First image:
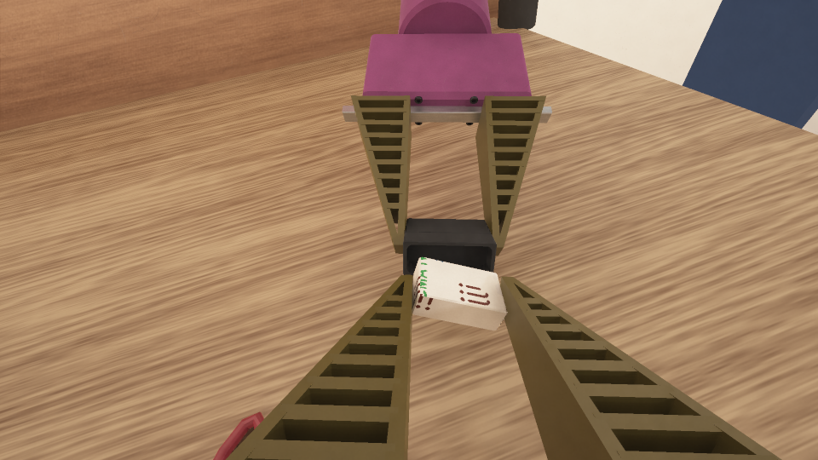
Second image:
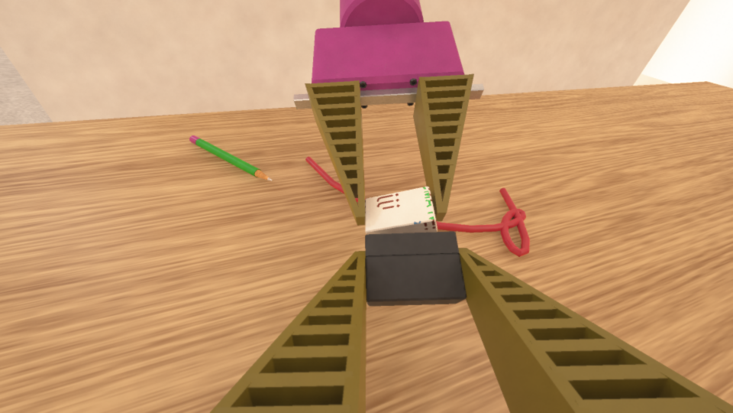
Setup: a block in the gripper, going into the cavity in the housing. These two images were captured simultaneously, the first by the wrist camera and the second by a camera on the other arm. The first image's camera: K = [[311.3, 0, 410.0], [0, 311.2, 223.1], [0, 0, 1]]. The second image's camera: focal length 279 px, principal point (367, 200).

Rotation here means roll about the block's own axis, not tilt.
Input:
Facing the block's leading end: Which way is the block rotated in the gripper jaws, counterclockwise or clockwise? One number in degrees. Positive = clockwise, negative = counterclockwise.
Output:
-14
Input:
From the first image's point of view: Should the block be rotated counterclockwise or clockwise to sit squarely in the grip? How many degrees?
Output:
14 degrees counterclockwise
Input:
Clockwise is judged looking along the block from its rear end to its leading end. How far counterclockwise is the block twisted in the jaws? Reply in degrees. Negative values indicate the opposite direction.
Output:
-14
